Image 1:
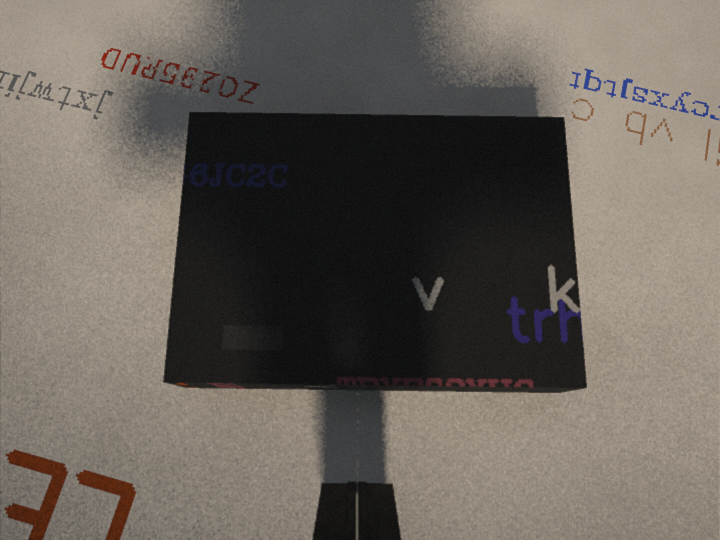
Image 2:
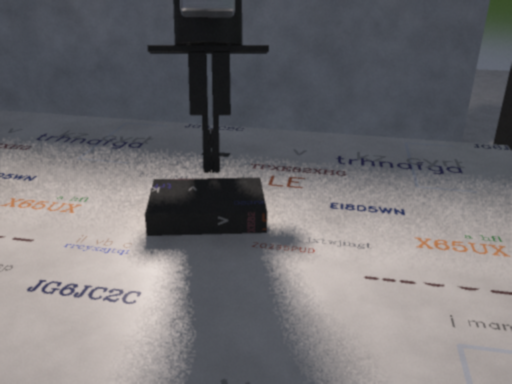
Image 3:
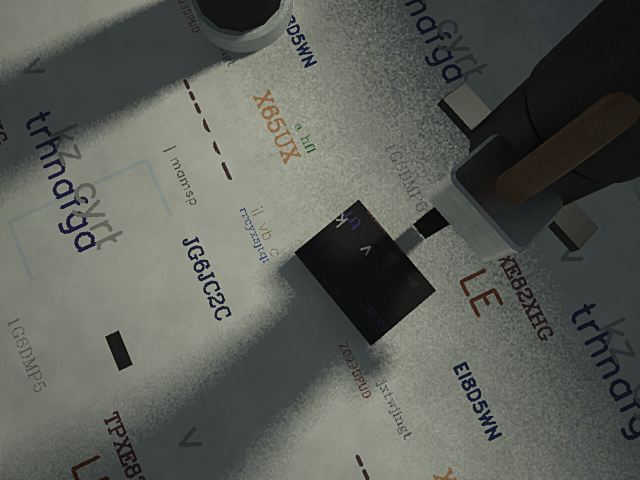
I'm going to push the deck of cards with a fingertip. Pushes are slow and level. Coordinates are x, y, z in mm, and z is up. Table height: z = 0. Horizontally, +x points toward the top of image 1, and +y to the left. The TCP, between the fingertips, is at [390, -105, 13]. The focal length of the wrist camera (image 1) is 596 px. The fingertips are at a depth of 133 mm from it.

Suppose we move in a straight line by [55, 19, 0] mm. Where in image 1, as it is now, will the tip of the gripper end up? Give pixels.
[281, 278]

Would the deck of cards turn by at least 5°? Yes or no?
Yes

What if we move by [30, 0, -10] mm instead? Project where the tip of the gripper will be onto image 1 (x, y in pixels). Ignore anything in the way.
[357, 381]
